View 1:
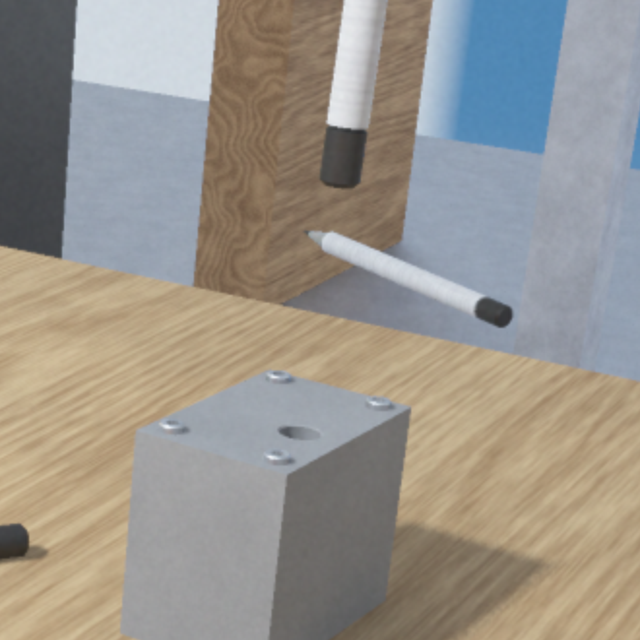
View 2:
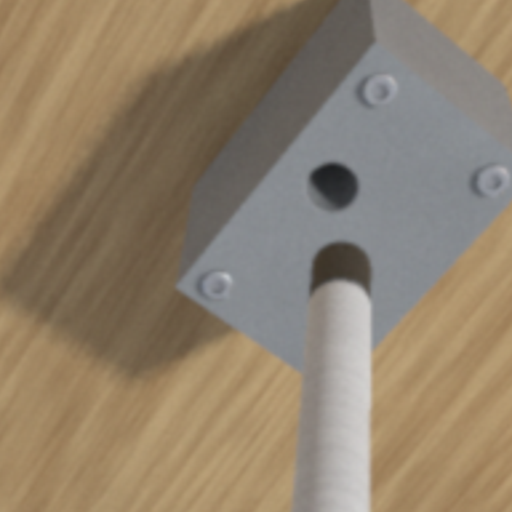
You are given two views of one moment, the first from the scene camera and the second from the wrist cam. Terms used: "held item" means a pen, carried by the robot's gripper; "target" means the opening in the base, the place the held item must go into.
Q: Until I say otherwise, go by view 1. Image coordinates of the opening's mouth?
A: [300, 432]
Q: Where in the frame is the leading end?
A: [338, 185]
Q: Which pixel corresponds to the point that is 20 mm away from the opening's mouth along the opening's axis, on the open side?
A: [310, 342]
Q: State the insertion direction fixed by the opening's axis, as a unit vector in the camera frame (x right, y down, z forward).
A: [-0.05, 0.92, 0.38]
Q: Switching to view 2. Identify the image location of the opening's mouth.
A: [331, 188]
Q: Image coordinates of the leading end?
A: [341, 264]
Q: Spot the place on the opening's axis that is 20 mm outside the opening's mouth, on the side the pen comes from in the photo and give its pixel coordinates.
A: [333, 235]
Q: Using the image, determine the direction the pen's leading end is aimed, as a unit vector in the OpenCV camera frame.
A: [0.04, -0.60, 0.80]
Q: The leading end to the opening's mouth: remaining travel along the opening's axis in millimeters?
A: 56.0 mm
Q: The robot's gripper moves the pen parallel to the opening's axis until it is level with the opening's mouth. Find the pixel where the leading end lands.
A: [334, 121]
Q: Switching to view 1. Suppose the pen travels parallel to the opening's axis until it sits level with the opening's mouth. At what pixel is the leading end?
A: [308, 452]
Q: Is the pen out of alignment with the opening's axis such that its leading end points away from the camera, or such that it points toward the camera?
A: Toward
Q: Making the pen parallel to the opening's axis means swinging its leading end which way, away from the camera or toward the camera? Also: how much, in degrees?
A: Away, 4°
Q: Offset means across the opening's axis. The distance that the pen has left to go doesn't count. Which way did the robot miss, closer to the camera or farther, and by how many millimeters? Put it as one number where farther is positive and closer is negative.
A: -11.7 mm
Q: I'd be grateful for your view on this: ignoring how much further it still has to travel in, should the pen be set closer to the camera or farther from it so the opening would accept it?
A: farther
